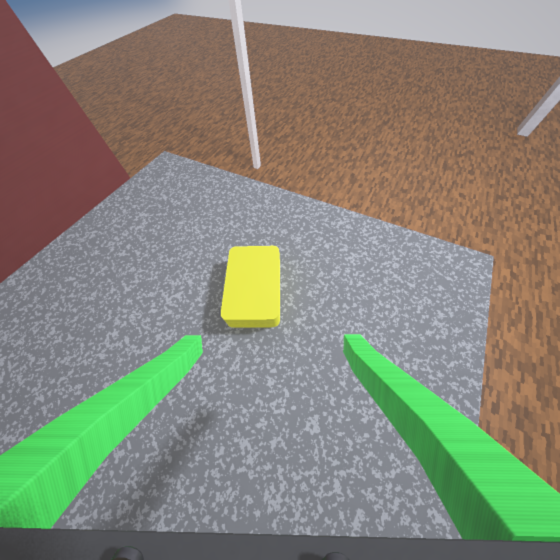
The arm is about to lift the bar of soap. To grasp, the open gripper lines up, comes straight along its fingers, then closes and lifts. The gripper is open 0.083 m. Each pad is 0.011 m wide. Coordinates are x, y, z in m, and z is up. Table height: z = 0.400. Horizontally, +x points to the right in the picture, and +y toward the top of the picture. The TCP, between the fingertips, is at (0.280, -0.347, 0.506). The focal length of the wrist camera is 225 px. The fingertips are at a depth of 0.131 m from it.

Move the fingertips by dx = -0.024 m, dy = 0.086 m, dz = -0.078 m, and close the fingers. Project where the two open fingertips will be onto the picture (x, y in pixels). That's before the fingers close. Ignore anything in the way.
(217, 280) and (294, 279)

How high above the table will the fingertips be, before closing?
0.028 m

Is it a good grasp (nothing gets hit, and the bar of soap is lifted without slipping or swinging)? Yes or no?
Yes
